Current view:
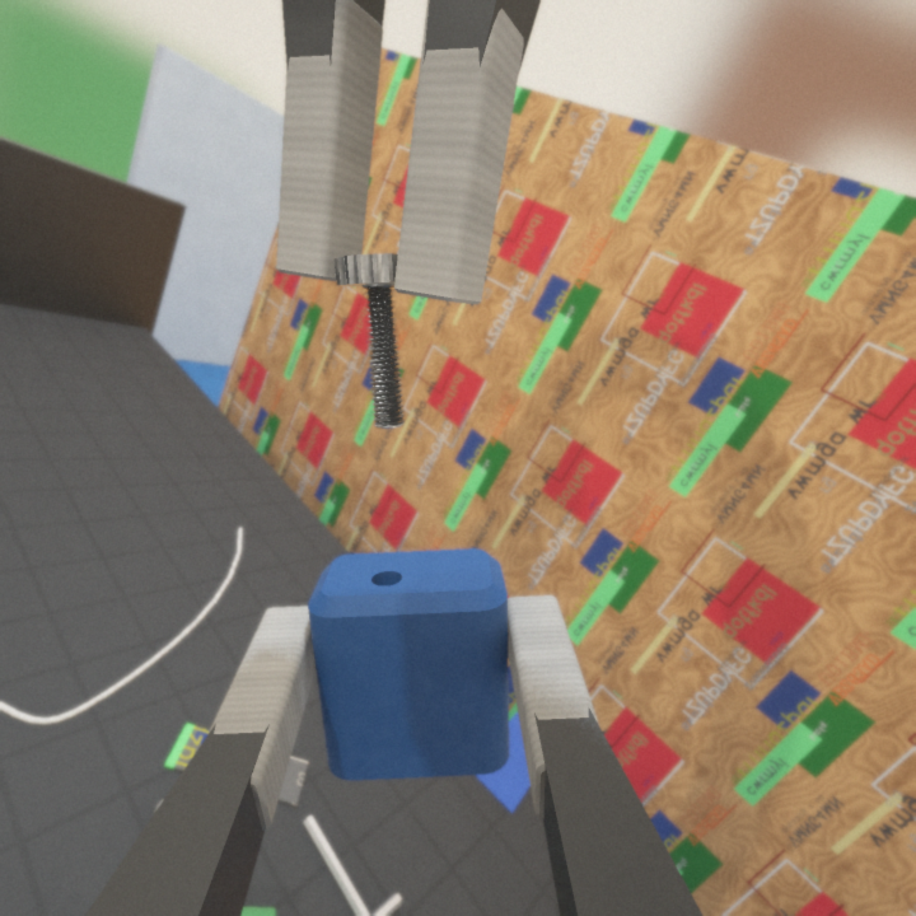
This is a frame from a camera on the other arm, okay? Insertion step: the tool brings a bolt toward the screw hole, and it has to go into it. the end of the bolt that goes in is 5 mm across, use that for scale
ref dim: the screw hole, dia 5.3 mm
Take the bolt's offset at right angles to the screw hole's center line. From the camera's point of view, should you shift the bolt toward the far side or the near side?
The far side
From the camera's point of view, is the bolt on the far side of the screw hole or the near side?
The near side
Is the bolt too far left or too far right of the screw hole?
right
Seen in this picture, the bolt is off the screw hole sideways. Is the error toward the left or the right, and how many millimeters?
Toward the right, 2 mm
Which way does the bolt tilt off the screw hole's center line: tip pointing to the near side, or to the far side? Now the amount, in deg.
0 degrees
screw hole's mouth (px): (386, 578)
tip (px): (389, 425)
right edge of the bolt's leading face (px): (405, 424)
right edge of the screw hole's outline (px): (402, 576)
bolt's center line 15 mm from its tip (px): (382, 324)
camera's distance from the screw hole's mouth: 9.4 cm
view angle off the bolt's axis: 78 degrees
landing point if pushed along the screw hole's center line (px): (401, 582)
